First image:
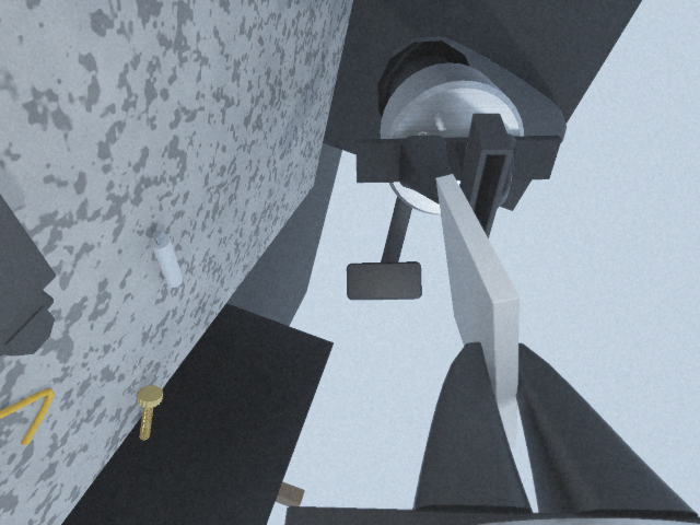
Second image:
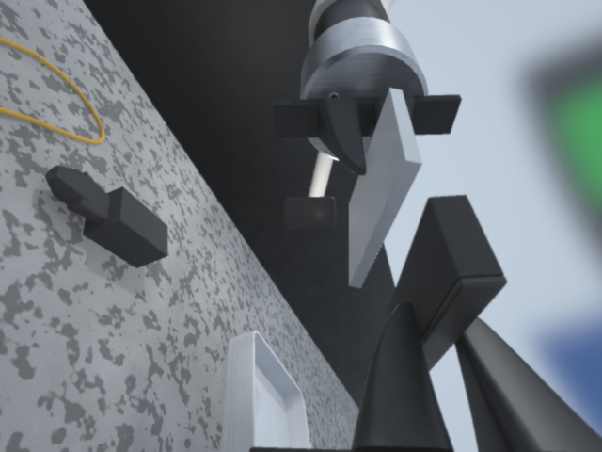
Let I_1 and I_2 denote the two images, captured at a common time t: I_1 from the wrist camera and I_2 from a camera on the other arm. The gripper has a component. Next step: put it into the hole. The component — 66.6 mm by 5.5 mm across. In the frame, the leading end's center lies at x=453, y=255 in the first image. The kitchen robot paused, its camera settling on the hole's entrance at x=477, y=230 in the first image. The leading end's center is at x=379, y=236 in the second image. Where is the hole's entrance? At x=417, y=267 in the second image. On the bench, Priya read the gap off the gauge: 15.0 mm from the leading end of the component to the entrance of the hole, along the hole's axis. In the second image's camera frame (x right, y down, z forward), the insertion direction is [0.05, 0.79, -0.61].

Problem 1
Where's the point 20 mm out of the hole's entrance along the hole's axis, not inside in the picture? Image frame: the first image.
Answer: x=484, y=267

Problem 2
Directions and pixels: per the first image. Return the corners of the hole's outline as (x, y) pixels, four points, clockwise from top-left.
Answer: x=486, y=155, x=506, y=155, x=470, y=285, x=456, y=285

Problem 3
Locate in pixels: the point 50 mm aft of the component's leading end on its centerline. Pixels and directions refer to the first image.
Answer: x=496, y=363

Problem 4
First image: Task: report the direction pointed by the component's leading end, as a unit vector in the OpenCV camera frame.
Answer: [-0.05, -0.63, 0.78]

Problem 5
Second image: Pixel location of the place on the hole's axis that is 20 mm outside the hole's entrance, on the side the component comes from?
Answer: x=404, y=223

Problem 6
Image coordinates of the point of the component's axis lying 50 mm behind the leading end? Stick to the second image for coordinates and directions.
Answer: x=372, y=163

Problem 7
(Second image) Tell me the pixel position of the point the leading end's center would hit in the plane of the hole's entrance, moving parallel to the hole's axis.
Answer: x=386, y=270

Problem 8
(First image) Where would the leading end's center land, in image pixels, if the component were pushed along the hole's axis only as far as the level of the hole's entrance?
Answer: x=450, y=228

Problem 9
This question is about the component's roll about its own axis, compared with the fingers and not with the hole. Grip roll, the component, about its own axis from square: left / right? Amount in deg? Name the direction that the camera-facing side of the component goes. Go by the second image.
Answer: Right, 12 degrees

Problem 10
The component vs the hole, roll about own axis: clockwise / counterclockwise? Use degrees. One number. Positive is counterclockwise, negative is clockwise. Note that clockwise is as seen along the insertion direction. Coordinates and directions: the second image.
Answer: 12

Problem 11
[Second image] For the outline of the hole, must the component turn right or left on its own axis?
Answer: Left

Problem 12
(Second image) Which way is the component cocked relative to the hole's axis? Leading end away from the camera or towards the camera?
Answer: Towards

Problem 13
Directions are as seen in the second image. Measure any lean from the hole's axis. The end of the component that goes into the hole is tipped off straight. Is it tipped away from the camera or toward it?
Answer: toward

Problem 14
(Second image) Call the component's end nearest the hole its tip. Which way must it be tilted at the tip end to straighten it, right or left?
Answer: right

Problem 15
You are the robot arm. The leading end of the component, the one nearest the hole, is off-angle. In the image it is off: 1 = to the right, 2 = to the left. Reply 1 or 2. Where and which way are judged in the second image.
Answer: 2

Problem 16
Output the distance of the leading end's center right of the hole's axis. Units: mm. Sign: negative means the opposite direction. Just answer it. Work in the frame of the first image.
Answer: -10

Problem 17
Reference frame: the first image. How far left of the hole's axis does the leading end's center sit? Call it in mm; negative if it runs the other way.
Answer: 10

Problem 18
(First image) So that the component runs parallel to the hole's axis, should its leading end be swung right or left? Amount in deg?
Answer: Right, 10 degrees

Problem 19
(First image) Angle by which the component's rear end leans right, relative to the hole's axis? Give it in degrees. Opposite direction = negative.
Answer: 10
